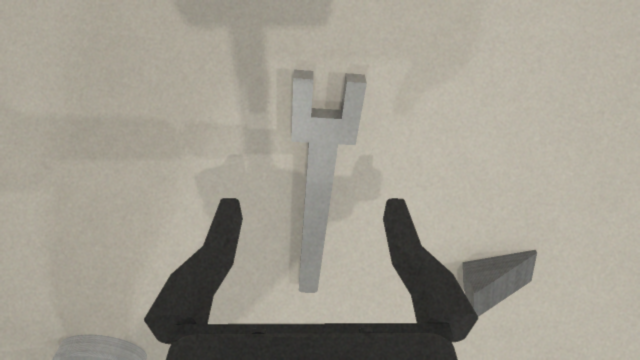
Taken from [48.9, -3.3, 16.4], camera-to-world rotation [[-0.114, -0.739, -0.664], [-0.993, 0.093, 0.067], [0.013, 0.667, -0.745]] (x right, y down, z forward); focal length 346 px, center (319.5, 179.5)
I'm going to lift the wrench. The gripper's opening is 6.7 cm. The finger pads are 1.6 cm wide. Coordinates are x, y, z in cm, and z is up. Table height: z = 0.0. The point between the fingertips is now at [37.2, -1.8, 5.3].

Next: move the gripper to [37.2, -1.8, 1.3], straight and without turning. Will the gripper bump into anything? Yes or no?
No
